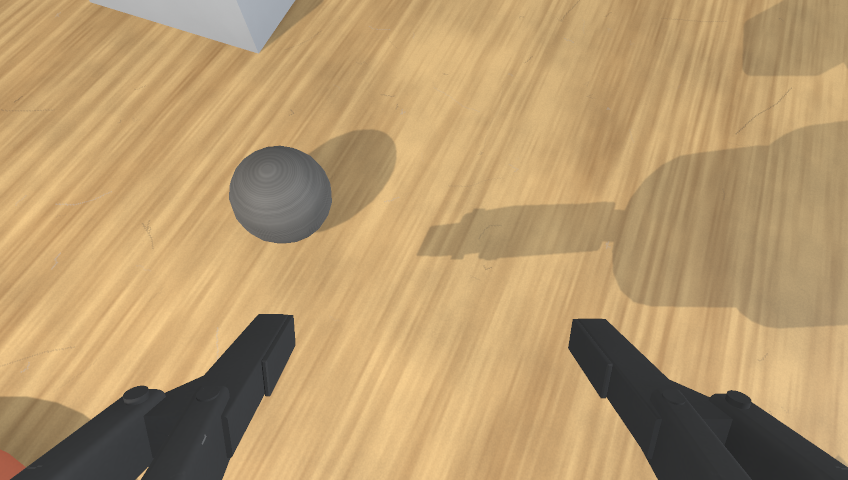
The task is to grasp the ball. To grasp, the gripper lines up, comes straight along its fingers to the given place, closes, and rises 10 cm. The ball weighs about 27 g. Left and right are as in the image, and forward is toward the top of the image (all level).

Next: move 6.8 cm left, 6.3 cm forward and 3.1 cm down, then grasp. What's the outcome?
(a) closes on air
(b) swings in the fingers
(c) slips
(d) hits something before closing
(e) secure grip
e

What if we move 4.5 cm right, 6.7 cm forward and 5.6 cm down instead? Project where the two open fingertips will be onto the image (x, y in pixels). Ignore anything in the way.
(426, 218) and (596, 222)

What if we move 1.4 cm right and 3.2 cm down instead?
(351, 344) and (573, 347)

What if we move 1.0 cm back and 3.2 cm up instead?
(256, 348) and (623, 352)

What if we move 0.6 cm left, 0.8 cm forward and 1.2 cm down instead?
(289, 313) and (538, 316)

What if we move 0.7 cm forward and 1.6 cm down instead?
(308, 318) and (550, 321)

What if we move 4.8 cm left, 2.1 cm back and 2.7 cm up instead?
(46, 397) and (426, 400)

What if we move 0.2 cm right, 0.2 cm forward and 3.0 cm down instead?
(320, 338) and (546, 341)
